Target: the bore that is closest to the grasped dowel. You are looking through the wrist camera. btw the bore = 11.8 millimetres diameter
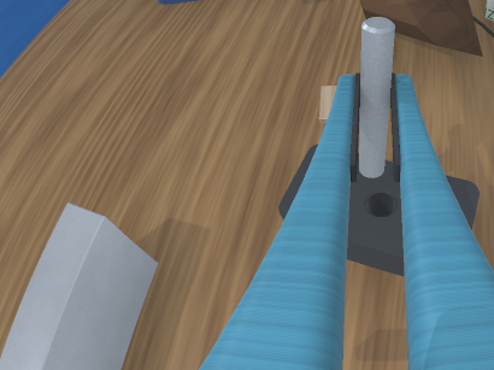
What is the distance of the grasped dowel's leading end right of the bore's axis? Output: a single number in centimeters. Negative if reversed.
-0.33

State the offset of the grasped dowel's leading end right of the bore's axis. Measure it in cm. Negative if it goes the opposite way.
-0.33

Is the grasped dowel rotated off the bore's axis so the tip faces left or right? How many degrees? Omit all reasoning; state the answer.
4° left

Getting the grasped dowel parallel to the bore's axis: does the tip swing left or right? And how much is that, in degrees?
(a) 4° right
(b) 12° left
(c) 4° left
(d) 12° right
a

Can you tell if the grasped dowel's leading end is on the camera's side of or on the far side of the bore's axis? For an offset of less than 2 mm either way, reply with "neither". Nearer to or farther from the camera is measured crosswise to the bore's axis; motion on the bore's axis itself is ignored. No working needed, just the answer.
far side

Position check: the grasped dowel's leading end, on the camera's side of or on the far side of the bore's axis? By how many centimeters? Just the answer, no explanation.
0.55 cm to the far side

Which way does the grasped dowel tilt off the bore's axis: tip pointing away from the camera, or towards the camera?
towards

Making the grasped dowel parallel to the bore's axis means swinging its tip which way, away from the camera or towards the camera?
away
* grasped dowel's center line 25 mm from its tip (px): [373, 121]
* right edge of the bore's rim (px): [395, 202]
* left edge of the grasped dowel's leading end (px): [361, 170]
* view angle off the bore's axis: 28°
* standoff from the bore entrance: 1.74 cm
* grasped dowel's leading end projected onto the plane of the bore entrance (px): [372, 192]
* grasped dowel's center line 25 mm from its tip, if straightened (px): [369, 130]
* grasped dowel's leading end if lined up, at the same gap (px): [380, 181]
